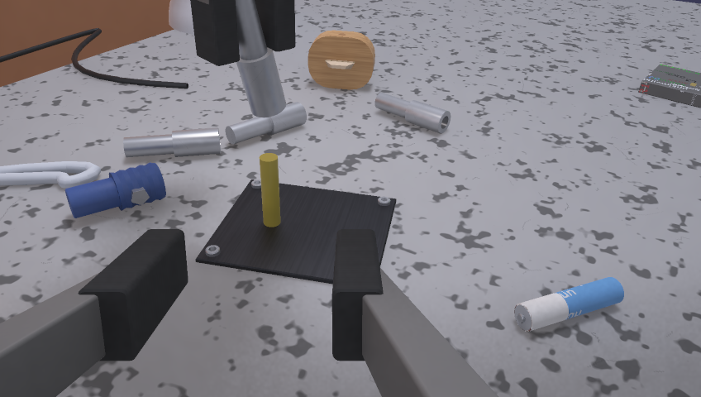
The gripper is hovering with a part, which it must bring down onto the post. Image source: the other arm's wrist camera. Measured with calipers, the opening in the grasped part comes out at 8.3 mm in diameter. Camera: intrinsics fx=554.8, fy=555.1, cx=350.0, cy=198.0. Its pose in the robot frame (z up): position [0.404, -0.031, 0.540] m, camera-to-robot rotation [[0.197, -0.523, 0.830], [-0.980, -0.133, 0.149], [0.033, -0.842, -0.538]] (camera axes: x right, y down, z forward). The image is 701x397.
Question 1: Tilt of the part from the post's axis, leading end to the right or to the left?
Right

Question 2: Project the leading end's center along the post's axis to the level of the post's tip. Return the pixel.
(271, 154)

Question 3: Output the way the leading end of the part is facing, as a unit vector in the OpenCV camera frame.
[0.14, 0.73, 0.67]

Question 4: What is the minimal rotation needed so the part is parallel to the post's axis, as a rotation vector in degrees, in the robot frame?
[8, 12, 0]

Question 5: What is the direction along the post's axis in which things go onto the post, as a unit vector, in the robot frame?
[0.00, 0.00, -1.00]

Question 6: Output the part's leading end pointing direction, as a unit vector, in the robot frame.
[0.20, -0.13, -0.97]

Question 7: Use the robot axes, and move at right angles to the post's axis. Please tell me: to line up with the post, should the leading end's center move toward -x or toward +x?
-x

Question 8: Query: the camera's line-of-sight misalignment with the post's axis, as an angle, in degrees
61.7

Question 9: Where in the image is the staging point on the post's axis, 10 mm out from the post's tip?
(267, 136)

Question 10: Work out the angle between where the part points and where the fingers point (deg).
14.0

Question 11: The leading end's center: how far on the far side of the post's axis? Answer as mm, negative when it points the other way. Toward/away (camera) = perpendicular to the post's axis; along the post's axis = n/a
2.2

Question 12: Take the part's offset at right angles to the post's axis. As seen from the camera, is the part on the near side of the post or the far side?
far

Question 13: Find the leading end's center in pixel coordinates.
(268, 107)

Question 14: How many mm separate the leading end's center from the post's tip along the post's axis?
21.7 mm

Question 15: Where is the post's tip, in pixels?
(268, 157)

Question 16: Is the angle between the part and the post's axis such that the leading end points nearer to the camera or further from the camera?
Further

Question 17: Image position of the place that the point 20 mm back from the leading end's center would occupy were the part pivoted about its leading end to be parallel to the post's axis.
(266, 60)
